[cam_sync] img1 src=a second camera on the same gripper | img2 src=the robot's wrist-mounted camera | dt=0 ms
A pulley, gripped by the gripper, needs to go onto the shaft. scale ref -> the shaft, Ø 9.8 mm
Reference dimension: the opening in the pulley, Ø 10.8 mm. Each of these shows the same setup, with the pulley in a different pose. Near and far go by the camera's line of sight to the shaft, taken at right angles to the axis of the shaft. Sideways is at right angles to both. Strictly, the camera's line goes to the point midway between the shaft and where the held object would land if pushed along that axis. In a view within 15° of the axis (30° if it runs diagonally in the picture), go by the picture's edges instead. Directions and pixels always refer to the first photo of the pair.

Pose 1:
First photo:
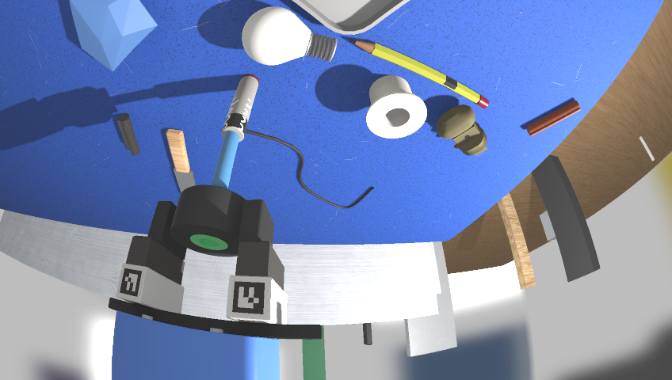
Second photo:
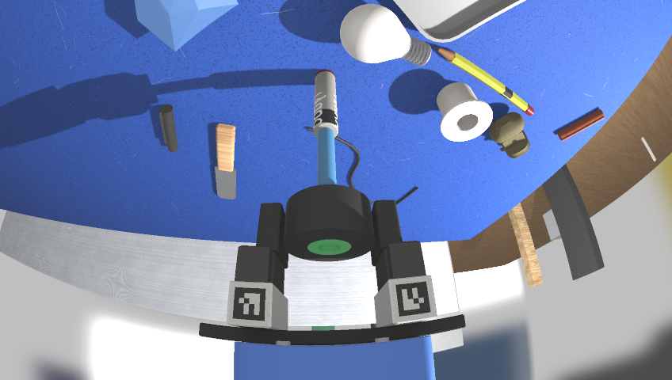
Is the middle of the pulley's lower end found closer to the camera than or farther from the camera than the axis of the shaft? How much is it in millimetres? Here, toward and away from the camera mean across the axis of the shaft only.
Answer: 0.0 mm
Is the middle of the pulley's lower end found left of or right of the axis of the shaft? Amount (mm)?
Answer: right, 0.4 mm
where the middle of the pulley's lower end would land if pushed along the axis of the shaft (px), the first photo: (219, 189)
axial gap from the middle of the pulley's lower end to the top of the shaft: 10.4 mm

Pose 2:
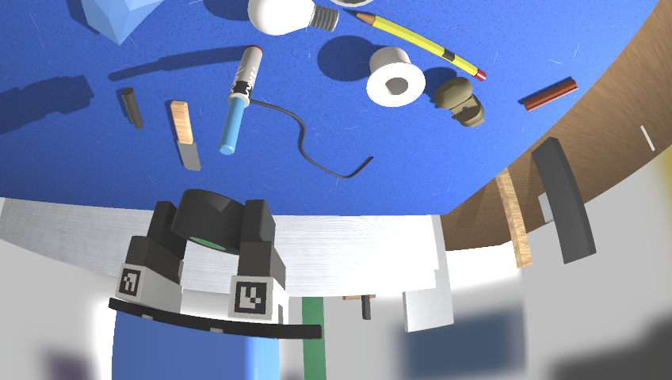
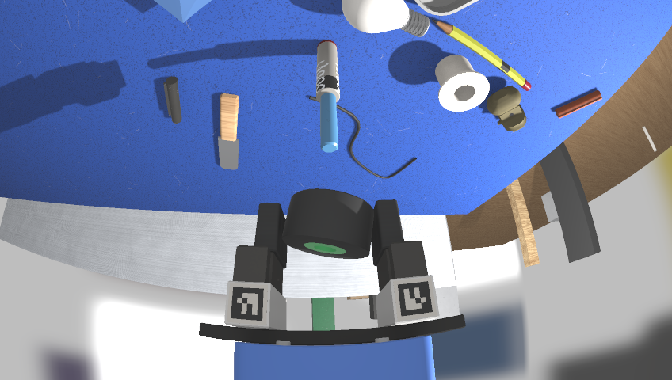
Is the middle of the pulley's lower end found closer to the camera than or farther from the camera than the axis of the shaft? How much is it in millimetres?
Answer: farther, 1.9 mm
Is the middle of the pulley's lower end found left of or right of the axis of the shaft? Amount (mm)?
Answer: right, 1.7 mm
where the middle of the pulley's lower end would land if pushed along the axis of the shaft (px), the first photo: (228, 153)
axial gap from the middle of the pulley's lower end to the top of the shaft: 32.9 mm

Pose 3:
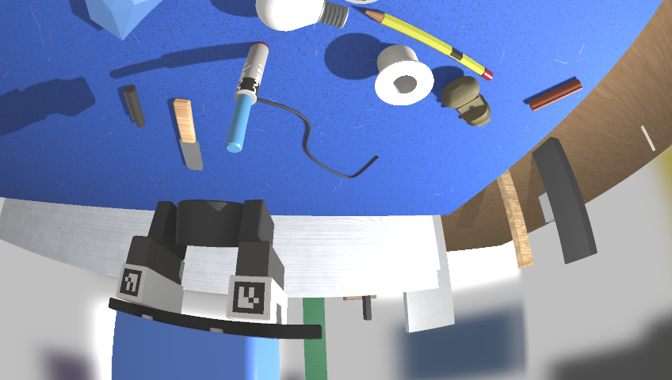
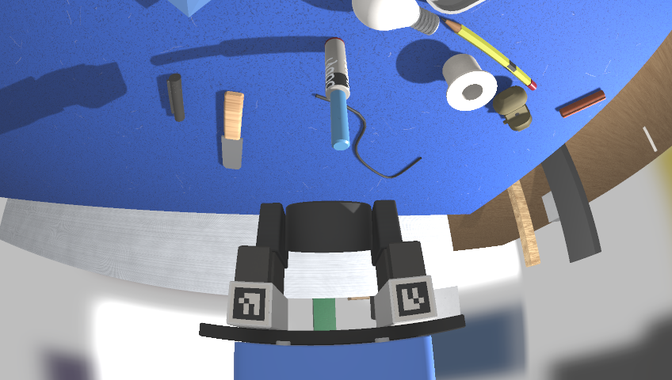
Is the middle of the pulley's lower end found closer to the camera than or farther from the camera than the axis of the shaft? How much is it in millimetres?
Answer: farther, 7.5 mm
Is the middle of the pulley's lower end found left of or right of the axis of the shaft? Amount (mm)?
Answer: left, 4.4 mm
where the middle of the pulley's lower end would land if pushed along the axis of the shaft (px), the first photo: (224, 154)
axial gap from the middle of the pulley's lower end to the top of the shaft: 31.9 mm

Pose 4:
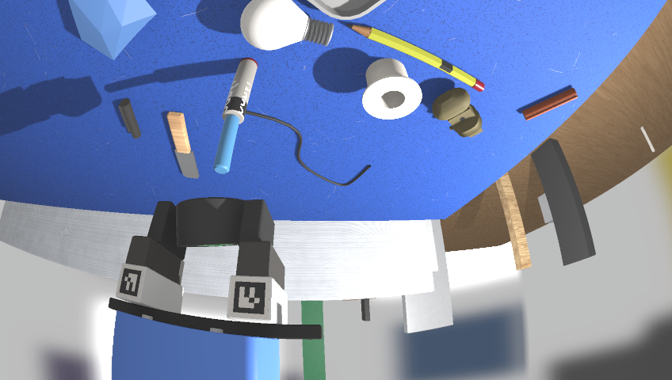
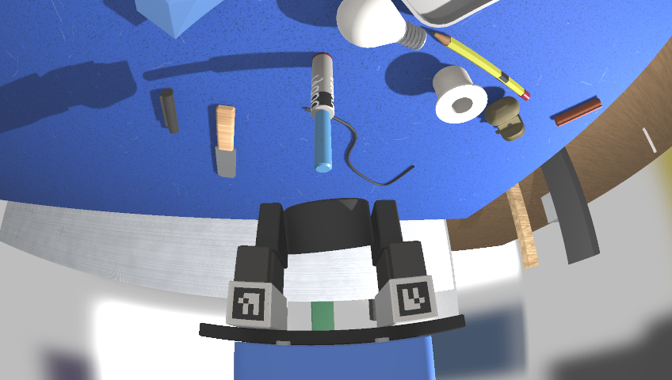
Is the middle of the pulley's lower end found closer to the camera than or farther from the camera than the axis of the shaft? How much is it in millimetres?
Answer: closer, 4.3 mm
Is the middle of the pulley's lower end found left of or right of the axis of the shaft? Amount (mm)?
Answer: left, 0.8 mm
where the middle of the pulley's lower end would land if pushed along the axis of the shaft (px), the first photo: (220, 166)
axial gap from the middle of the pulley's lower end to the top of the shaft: 23.4 mm

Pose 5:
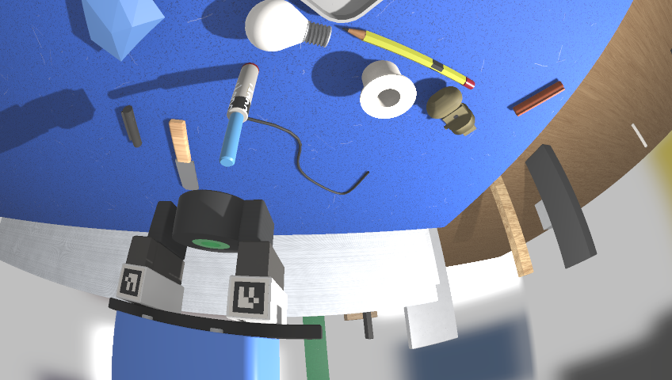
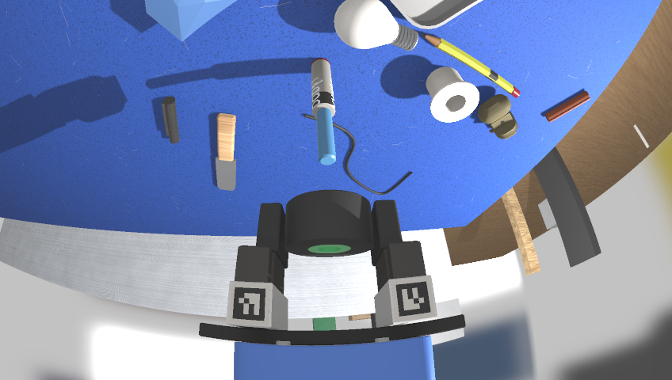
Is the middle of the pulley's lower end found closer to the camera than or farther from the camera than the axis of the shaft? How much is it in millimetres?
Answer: closer, 0.5 mm
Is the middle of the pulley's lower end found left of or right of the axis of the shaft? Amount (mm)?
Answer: left, 1.8 mm
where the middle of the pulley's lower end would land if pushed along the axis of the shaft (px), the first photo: (223, 161)
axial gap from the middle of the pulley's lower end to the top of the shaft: 29.0 mm
